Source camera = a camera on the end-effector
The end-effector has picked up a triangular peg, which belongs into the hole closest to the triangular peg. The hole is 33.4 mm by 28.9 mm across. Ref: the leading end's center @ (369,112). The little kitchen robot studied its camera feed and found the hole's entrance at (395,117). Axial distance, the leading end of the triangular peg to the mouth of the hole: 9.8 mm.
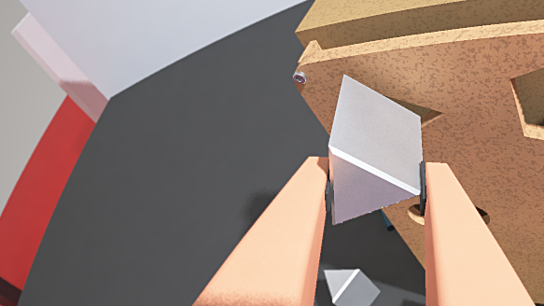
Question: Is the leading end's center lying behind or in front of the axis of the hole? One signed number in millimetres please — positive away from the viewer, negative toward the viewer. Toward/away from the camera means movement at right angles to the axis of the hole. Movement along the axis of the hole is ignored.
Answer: -9.5

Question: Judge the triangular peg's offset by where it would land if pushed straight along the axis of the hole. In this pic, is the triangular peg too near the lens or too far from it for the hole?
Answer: Too near

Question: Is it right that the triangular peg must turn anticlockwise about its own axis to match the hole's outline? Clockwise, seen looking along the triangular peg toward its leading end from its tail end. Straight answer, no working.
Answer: Yes

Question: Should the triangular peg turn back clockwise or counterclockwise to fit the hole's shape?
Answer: counterclockwise

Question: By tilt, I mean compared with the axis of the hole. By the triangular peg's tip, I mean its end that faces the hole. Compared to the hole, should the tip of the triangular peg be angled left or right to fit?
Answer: Right.

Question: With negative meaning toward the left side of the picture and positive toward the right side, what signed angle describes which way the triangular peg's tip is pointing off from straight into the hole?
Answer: -9°

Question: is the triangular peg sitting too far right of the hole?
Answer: no

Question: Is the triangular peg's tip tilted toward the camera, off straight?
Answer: No.
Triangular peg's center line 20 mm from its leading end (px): (366,145)
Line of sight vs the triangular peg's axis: 33°
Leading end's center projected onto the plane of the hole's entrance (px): (377,93)
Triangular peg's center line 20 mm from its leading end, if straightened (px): (352,156)
